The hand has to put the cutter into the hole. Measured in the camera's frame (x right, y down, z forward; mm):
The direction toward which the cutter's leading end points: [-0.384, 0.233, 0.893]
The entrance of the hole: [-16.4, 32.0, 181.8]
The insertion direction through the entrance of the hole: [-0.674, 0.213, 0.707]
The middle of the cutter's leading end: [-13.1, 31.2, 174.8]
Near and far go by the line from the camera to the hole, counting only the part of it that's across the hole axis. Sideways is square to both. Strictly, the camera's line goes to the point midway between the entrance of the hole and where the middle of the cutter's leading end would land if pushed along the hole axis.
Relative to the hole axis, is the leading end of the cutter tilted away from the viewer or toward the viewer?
Away

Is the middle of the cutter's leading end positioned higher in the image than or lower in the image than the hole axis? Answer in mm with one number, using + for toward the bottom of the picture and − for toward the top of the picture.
0.9

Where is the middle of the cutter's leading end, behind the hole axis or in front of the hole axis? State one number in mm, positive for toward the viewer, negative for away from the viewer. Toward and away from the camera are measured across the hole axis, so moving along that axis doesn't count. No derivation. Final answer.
2.4
